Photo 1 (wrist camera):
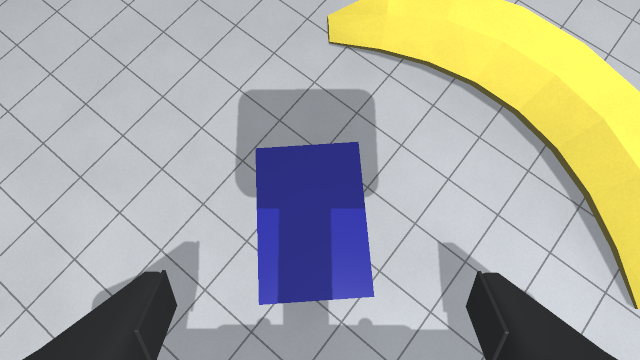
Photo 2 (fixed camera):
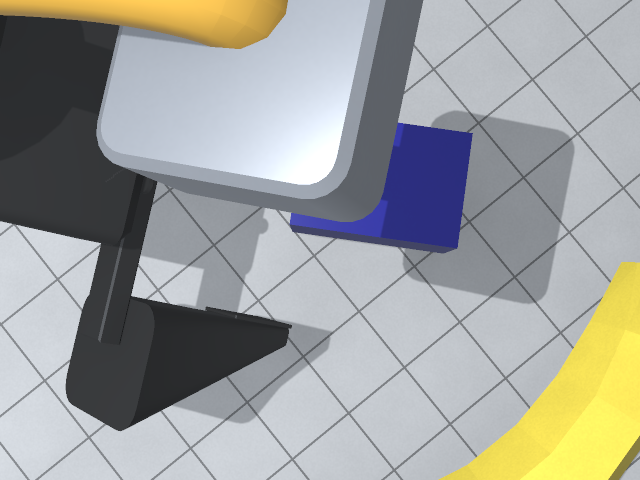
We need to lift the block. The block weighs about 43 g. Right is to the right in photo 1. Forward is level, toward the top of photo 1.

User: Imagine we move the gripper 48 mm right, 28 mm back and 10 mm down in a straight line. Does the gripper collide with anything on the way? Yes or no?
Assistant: No
